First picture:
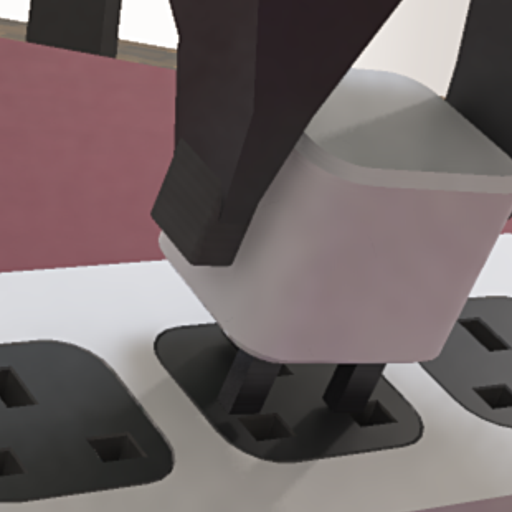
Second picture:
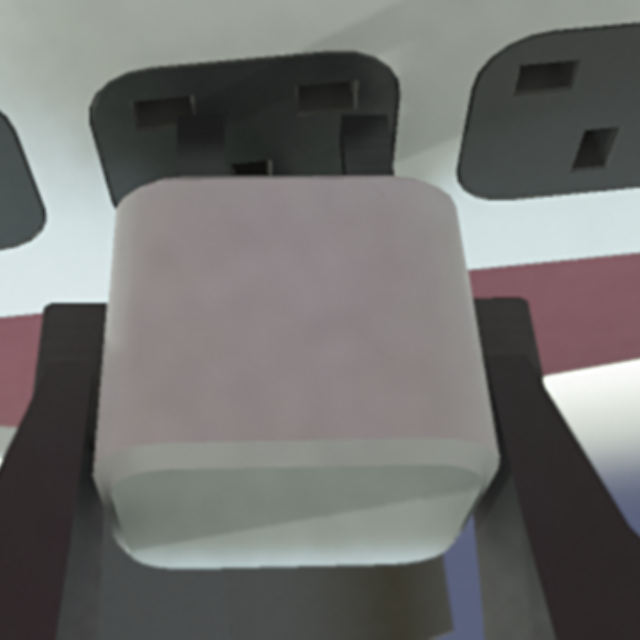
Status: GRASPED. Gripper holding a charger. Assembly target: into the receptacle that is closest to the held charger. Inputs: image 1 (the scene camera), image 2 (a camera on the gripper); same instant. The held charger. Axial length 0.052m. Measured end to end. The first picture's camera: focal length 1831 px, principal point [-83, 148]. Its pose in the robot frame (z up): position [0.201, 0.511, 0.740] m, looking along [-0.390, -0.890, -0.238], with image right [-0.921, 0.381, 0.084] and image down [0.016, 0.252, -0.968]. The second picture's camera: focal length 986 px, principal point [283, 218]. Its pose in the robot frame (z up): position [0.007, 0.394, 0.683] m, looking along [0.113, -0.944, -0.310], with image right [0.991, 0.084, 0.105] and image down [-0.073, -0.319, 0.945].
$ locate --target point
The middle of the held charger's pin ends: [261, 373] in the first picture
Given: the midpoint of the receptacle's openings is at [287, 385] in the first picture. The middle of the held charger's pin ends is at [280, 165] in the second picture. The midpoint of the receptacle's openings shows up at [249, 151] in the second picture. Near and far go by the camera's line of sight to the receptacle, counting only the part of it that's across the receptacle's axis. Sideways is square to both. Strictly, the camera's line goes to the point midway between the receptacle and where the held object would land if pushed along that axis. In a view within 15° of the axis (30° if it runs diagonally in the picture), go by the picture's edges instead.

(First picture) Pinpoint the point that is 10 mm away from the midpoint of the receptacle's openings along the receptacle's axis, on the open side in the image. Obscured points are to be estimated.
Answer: [306, 339]
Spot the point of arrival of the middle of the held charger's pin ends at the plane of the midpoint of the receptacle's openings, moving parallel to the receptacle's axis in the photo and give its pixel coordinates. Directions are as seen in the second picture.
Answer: [279, 160]
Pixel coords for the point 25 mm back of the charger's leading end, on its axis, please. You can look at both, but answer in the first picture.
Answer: [315, 254]
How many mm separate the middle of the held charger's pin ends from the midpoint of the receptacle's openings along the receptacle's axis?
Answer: 1 mm
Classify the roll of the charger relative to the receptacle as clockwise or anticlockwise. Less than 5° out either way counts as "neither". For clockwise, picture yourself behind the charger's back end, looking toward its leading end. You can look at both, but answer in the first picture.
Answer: neither
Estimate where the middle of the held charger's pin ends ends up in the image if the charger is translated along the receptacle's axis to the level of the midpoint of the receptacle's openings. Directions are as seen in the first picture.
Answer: [259, 377]
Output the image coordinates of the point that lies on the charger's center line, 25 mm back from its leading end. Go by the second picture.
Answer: [286, 316]
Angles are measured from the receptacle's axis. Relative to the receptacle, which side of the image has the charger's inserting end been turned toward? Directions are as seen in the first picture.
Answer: Left
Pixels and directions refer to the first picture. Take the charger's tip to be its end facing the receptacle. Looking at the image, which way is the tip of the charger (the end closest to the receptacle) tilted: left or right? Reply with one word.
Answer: left
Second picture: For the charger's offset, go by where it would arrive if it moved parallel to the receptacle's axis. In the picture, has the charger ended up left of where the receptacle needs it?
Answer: No
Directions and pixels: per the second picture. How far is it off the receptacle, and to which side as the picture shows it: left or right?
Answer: 4 mm to the right
